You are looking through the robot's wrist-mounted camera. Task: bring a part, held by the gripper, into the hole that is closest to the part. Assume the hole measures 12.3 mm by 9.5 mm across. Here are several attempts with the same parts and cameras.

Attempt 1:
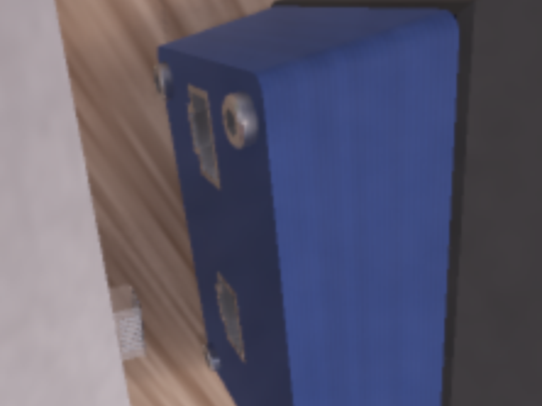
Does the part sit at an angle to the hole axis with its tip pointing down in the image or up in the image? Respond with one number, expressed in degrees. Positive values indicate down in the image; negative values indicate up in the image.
1.6
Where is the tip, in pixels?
(138, 319)
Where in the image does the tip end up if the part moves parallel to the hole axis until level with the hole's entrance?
(226, 295)

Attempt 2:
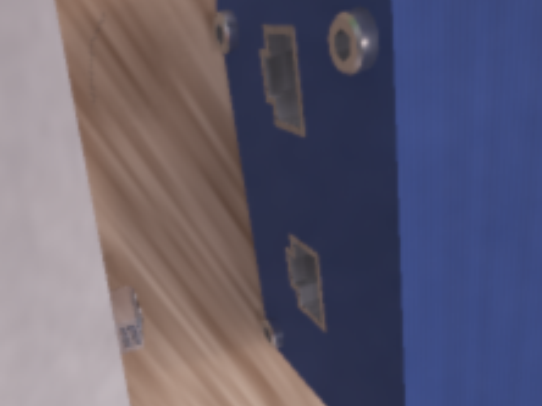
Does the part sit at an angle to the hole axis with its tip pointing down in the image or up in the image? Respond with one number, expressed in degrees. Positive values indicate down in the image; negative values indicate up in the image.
3.1
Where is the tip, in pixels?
(138, 317)
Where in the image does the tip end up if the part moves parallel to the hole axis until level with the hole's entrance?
(293, 268)

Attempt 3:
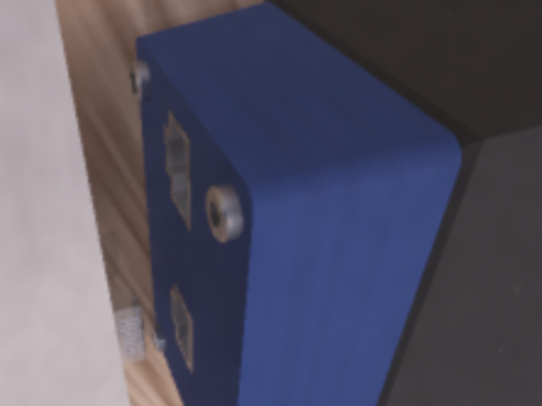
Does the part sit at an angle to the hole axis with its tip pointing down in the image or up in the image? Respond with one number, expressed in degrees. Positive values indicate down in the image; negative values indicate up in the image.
0.0
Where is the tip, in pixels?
(139, 323)
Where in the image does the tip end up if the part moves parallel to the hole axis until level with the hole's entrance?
(180, 314)

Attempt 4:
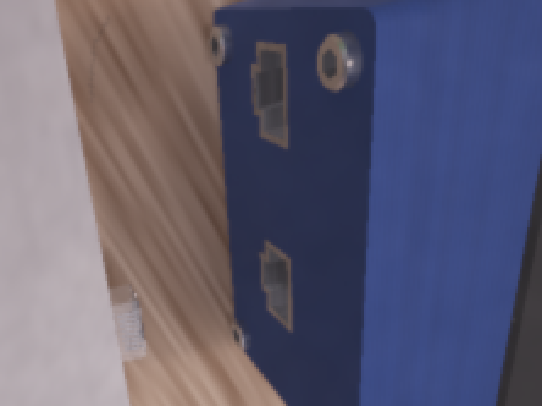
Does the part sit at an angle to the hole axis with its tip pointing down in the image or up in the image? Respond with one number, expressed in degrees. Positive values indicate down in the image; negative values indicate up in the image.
0.0
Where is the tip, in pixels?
(138, 319)
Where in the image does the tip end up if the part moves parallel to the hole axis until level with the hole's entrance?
(278, 285)

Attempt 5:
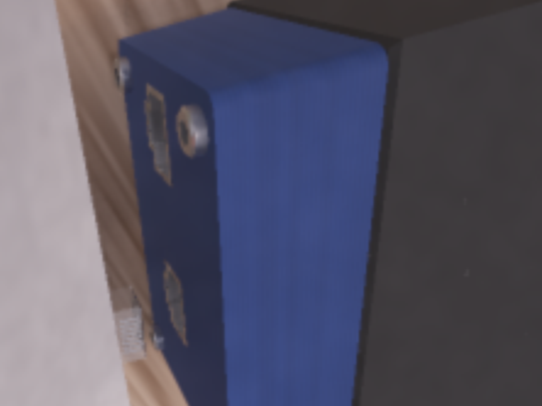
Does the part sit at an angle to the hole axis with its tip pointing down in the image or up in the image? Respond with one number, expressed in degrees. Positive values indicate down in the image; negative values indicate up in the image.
0.9
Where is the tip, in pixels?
(139, 322)
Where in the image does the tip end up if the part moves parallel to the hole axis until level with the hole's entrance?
(185, 310)

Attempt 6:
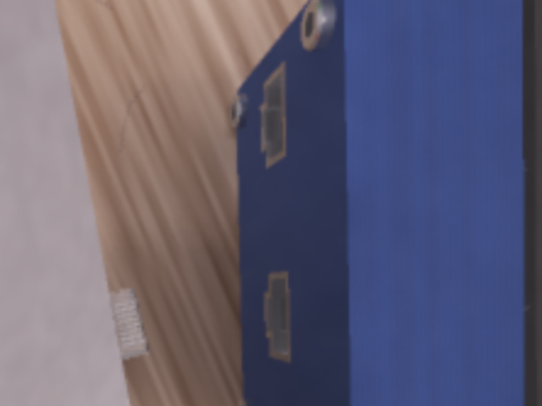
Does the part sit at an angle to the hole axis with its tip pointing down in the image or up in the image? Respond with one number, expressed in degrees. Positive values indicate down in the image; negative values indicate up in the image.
-11.7
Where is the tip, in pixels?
(138, 319)
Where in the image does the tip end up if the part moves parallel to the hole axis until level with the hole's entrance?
(269, 315)

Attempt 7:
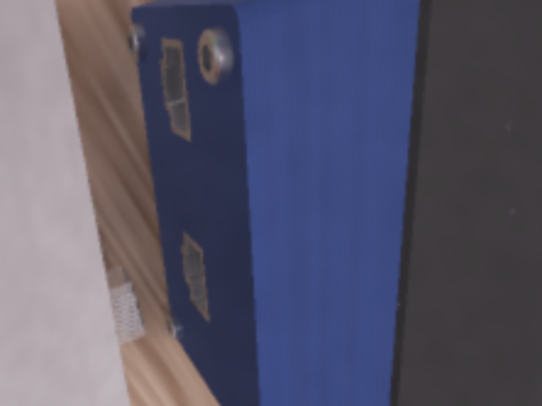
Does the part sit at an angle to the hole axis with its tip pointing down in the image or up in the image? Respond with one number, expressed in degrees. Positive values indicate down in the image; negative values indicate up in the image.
-6.6
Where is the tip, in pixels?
(133, 299)
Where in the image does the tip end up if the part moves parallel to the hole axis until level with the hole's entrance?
(201, 282)

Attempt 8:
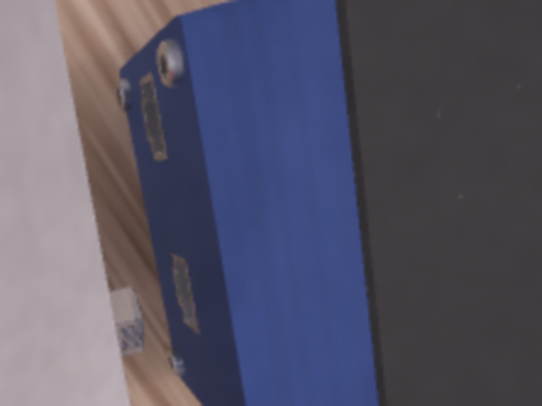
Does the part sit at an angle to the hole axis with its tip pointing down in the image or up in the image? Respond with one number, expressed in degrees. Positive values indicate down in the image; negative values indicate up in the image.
0.0
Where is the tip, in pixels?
(138, 319)
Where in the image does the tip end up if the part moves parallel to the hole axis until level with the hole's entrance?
(199, 305)
